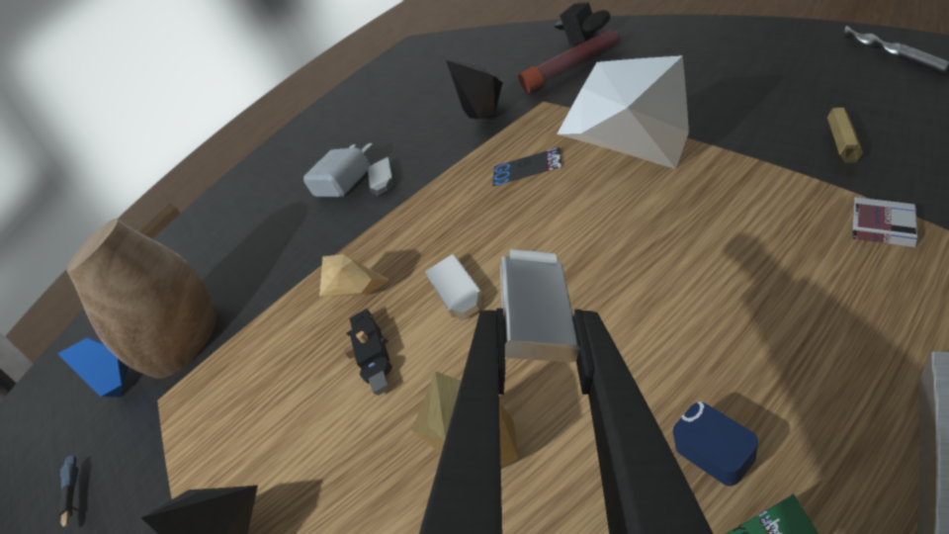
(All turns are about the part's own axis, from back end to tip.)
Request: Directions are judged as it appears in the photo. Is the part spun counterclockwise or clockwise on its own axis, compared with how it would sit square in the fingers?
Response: clockwise

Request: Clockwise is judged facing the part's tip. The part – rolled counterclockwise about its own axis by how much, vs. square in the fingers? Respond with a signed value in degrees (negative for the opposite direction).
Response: +5

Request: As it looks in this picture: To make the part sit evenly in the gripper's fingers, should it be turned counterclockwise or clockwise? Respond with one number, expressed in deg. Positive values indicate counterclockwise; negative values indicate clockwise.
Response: +5
